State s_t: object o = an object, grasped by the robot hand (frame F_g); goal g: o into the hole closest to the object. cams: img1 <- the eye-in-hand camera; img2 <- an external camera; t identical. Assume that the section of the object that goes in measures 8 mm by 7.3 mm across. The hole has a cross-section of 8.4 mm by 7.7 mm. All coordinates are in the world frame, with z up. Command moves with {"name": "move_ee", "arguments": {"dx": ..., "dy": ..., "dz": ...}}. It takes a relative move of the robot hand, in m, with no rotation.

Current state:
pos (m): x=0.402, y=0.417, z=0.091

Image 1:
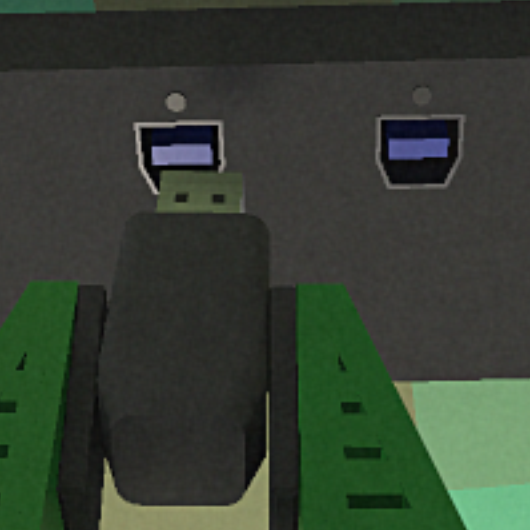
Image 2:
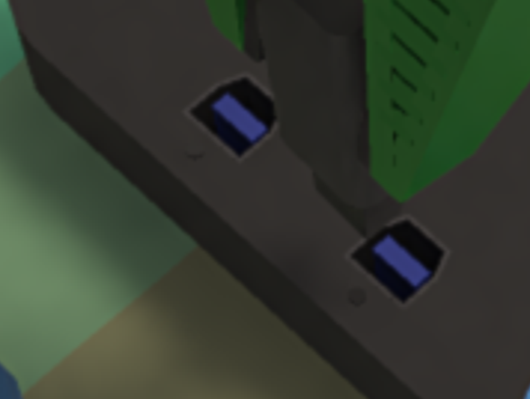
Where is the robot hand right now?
x=0.402, y=0.417, z=0.091
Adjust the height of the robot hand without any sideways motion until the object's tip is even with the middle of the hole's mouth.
{"name": "move_ee", "arguments": {"dx": 0.000, "dy": 0.000, "dz": -0.012}}
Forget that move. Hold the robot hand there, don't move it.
{"name": "move_ee", "arguments": {"dx": 0.000, "dy": 0.000, "dz": 0.000}}
